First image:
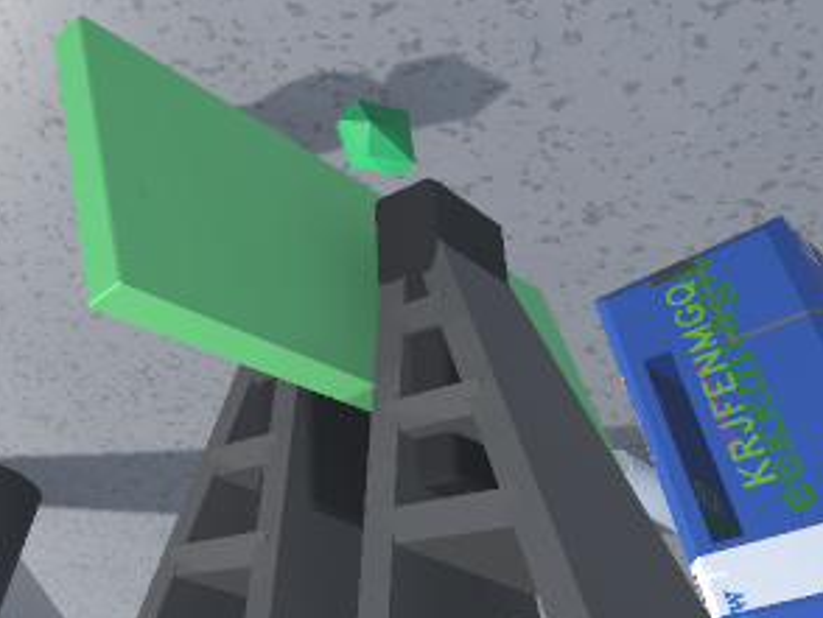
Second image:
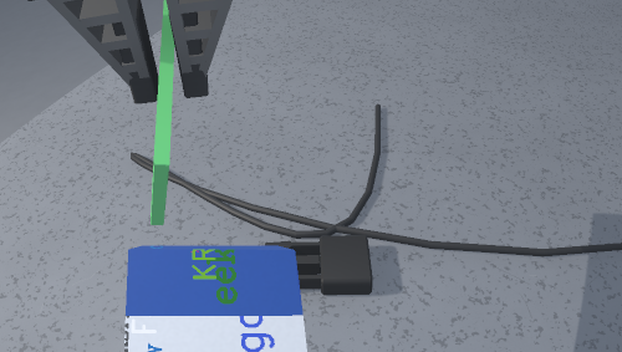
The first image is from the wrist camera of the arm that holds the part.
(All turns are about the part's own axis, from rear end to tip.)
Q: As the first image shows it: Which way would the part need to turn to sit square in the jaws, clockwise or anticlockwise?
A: Clockwise
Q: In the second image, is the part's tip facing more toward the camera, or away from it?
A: Toward
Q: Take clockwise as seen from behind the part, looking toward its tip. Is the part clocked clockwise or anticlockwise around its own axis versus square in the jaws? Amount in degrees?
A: 12.2° anticlockwise
